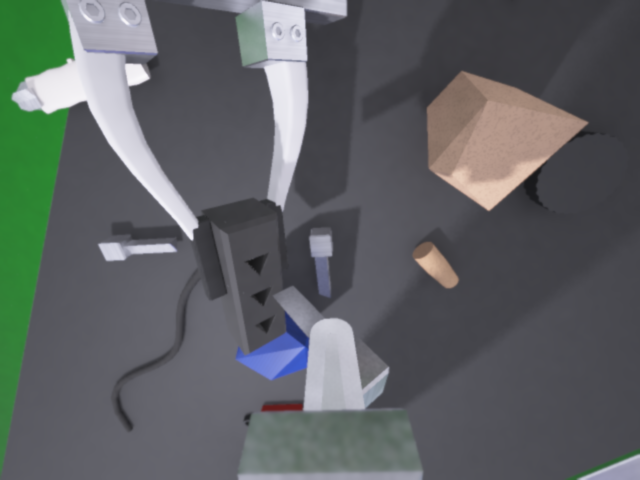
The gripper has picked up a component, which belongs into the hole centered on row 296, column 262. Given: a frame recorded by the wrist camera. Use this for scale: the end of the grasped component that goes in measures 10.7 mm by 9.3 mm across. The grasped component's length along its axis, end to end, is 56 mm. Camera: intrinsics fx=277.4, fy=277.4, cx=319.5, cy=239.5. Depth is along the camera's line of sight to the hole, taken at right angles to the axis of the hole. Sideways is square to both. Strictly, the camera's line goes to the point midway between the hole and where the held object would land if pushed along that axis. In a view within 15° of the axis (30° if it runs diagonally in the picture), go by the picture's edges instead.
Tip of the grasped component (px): (282,294)
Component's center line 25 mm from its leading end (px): (316,331)
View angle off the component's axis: 52.3°
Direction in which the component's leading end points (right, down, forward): [-0.62, -0.46, 0.64]
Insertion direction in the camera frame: [-0.62, -0.40, 0.68]
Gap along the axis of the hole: 7.7 mm
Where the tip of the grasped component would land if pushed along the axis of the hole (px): (274,286)

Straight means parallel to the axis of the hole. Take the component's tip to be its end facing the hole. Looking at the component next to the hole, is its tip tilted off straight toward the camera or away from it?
Its tip is tilted off toward the camera.

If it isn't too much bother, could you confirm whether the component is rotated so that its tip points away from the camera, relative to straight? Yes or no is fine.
No

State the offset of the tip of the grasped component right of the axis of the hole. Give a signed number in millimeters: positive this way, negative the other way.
6.9

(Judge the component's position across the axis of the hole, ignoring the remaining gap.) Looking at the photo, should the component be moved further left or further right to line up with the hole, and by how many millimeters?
Further left, 6.9 mm
